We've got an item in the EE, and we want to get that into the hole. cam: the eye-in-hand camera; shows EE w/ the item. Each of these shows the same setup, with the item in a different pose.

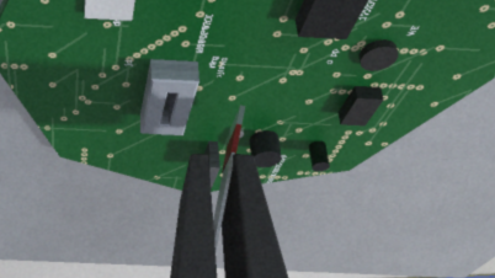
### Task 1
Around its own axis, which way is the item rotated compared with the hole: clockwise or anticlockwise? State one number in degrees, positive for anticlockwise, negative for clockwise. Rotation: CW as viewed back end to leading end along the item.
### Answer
2
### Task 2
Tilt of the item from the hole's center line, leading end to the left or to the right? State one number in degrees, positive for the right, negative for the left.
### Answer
14
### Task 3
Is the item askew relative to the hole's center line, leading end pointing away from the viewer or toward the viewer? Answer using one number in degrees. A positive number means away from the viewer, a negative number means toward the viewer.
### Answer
-5
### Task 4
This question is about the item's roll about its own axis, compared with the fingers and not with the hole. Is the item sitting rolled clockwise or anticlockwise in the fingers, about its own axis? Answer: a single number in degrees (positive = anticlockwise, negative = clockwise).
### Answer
-1
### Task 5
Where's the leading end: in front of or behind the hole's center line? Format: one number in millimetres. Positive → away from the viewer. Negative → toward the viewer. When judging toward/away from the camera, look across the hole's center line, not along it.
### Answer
3.0
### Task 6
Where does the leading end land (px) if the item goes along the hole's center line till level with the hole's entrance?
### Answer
(237, 112)
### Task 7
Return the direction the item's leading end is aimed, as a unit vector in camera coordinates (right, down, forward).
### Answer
[0.24, -0.91, 0.35]
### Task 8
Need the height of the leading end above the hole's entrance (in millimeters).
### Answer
1.2 mm

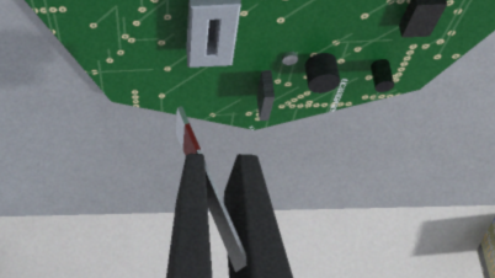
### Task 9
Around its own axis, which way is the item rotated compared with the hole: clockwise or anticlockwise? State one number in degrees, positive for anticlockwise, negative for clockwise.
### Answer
-1
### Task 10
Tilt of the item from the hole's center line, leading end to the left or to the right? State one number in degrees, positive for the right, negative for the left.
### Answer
-18
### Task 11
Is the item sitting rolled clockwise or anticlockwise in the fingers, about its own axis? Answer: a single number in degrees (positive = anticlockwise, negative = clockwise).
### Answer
4
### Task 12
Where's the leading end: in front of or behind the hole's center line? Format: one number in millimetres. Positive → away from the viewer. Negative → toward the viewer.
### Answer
9.3
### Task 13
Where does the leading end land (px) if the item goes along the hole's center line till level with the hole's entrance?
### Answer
(176, 73)
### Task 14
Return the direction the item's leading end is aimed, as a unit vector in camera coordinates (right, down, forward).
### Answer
[-0.28, -0.85, 0.44]
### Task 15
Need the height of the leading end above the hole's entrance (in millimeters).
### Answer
11.3 mm

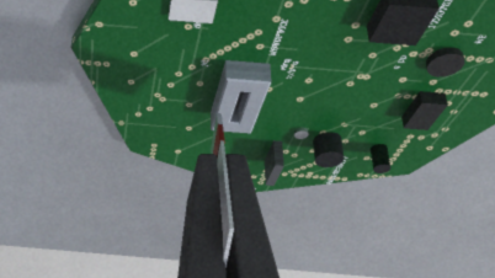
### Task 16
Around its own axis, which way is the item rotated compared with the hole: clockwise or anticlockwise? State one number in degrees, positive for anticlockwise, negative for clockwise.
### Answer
2
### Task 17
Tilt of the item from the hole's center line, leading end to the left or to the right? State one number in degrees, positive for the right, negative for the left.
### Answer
-3
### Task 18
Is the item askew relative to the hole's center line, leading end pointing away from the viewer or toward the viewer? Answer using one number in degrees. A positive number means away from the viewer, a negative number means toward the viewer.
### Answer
21
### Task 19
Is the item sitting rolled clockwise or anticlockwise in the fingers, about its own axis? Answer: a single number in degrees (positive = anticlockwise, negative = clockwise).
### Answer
-2
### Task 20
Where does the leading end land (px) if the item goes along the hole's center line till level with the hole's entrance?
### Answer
(215, 107)
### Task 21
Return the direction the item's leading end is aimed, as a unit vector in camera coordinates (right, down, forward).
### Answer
[0.09, -0.63, 0.77]
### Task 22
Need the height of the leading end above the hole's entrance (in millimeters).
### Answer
6.5 mm

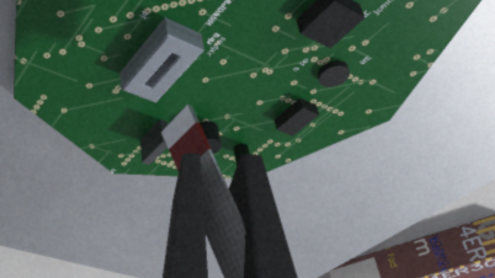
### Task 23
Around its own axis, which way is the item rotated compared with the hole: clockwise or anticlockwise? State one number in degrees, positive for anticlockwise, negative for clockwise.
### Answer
2
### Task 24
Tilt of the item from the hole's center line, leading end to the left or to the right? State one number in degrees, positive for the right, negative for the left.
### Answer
-14
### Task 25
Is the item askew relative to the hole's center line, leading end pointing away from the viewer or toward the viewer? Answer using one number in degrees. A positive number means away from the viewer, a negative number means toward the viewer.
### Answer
-13
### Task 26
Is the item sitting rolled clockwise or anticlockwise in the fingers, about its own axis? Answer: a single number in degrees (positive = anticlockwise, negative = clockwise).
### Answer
-30
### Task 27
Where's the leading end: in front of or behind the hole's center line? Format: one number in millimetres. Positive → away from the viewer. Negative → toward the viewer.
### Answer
1.4
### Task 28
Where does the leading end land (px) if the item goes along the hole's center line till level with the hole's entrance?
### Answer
(169, 75)
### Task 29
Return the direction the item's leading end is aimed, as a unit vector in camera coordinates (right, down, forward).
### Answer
[-0.32, -0.87, 0.37]
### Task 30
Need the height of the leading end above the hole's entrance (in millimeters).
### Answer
11.7 mm

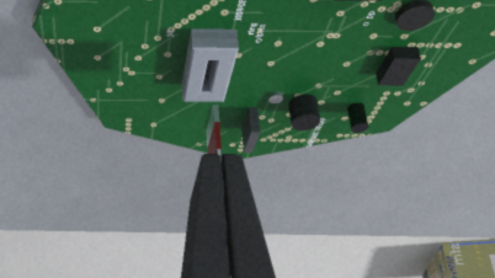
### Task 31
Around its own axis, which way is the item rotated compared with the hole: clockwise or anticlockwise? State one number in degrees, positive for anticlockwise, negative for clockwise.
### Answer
0
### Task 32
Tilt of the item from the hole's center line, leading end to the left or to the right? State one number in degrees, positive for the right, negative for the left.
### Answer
0
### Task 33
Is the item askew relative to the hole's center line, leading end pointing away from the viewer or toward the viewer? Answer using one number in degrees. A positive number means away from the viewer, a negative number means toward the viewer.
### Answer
0
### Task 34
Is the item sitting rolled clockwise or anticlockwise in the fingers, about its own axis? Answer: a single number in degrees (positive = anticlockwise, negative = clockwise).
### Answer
0
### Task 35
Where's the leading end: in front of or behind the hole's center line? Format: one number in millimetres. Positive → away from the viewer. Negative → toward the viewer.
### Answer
0.0
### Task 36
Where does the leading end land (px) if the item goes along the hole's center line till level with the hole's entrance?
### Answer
(209, 77)
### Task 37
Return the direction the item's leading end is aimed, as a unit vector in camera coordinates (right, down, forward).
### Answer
[0.02, -0.89, 0.45]
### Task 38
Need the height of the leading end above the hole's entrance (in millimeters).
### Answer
9.9 mm

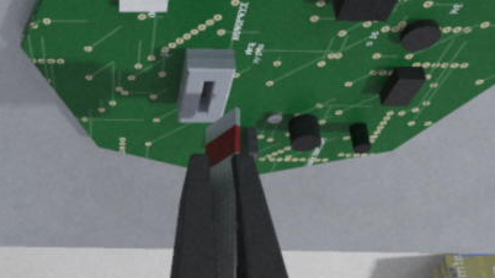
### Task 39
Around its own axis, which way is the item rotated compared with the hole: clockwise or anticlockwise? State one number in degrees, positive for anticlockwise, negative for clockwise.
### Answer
-30
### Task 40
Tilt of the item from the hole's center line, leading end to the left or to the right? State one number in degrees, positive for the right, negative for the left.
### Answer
5
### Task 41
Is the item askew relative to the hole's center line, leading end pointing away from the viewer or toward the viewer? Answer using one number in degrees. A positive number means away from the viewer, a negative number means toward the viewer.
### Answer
1
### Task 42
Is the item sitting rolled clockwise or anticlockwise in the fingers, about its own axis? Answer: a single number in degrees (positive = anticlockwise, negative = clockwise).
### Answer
-30
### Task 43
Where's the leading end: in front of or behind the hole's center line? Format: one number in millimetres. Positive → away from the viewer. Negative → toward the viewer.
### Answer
3.1
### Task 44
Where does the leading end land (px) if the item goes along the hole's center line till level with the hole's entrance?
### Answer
(221, 106)
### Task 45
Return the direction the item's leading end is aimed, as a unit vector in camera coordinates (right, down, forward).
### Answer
[0.11, -0.89, 0.45]
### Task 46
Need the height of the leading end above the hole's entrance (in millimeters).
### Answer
2.9 mm

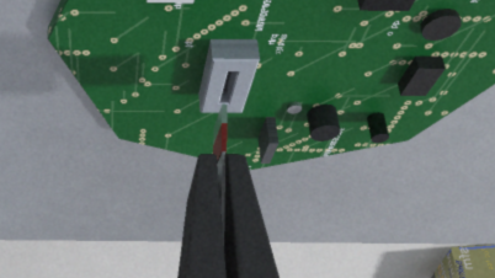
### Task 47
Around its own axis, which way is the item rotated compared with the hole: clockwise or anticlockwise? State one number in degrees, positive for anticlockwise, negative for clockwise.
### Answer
-1
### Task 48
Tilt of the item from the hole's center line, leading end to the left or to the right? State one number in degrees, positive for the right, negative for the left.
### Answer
5
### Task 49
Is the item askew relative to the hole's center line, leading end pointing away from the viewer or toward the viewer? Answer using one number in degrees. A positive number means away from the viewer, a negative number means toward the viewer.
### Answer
-4
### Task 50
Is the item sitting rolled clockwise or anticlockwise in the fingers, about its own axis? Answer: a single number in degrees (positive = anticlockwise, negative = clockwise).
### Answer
-1
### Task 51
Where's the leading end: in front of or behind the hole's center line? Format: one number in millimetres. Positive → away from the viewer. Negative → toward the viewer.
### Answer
0.1
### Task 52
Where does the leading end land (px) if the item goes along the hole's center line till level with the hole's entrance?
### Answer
(217, 90)
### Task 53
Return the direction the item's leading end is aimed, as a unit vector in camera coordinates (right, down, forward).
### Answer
[0.09, -0.92, 0.37]
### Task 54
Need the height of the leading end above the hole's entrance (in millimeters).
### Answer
6.3 mm

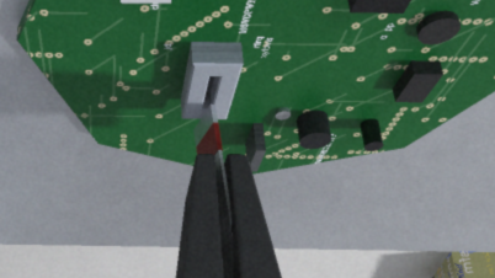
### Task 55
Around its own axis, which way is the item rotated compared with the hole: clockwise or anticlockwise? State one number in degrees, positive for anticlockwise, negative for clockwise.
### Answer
-13
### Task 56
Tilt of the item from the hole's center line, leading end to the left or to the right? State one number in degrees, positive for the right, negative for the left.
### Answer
-4
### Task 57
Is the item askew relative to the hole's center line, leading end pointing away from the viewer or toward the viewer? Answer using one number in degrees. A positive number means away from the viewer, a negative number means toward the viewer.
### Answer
-1
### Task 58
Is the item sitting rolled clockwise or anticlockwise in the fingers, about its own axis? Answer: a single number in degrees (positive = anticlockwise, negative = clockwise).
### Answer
-13
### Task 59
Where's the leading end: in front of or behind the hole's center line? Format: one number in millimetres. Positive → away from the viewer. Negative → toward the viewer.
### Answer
7.1
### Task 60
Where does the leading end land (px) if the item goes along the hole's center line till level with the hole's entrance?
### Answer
(204, 116)
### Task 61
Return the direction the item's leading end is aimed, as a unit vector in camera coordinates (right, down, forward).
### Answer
[-0.05, -0.90, 0.43]
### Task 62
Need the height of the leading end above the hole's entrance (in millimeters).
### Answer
0.2 mm
